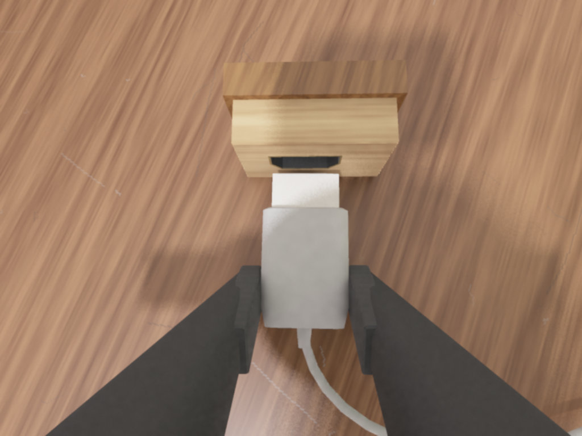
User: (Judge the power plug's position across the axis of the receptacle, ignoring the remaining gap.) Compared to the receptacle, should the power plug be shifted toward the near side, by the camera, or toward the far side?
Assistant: Toward the near side, 5.5 mm.
